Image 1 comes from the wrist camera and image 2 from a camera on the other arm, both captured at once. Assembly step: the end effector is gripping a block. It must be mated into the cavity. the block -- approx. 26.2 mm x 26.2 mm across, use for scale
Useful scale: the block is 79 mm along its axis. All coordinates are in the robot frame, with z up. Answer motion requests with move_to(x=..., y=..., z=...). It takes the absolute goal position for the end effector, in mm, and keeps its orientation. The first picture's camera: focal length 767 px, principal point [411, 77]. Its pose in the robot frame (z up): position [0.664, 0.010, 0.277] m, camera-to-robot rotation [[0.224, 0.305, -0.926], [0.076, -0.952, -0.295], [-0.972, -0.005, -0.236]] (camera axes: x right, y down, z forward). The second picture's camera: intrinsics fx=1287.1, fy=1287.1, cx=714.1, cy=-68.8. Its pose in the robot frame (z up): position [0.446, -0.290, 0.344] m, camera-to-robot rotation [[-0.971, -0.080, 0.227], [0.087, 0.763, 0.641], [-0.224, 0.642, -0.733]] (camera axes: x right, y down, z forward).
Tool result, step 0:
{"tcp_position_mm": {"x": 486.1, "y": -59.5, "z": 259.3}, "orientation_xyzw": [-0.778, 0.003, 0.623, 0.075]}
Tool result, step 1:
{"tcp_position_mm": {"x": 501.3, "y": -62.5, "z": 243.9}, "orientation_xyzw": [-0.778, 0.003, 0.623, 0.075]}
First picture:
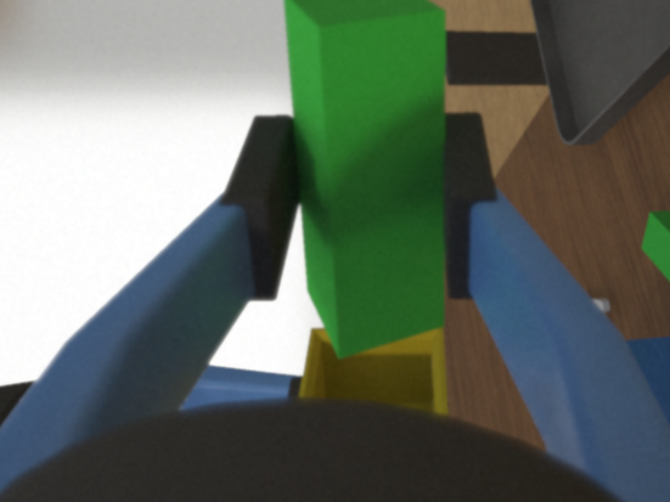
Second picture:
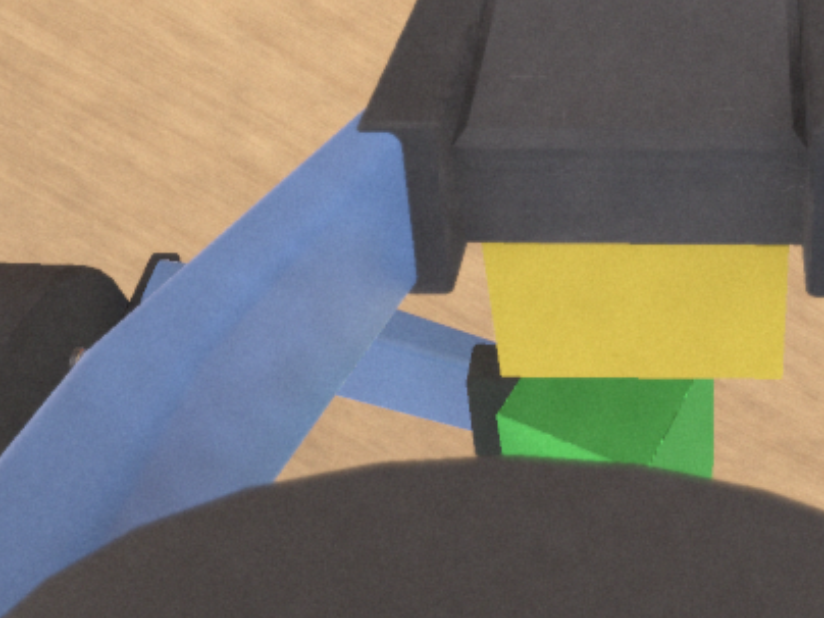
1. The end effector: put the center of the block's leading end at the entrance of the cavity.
move_to(x=491.9, y=-89.9, z=240.3)
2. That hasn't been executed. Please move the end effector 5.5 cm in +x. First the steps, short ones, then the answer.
Now at {"x": 501.3, "y": -62.5, "z": 243.9}
Move by {"x": 55.0, "y": 0.0, "z": 0.0}
x: 501.3 + 55.0 = 556.3
y: -62.5 + 0.0 = -62.5
z: 243.9 + 0.0 = 243.9
Final answer: move_to(x=556.3, y=-62.5, z=243.9)
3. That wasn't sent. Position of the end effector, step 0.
{"x": 486.1, "y": -59.5, "z": 259.3}
